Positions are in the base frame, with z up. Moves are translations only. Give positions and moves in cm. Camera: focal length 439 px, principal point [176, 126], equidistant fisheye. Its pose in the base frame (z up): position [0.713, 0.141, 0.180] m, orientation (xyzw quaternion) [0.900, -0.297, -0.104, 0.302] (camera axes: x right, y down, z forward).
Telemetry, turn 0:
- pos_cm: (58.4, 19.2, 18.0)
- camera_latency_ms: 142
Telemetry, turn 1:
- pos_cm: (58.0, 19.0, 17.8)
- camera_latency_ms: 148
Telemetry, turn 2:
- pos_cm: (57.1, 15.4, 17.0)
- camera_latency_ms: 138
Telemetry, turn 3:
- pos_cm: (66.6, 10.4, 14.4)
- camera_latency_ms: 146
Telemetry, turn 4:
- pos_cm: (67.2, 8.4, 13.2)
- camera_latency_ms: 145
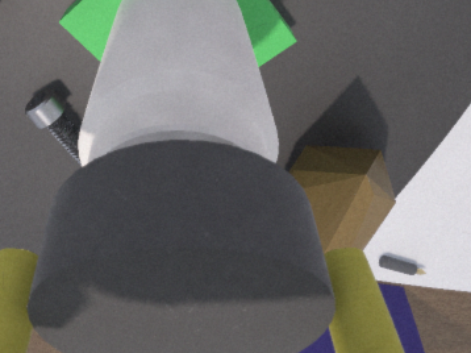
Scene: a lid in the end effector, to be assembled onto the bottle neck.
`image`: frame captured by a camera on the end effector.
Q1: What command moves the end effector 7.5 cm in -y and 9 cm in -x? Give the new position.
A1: (58.2, 0.9, 13.2)
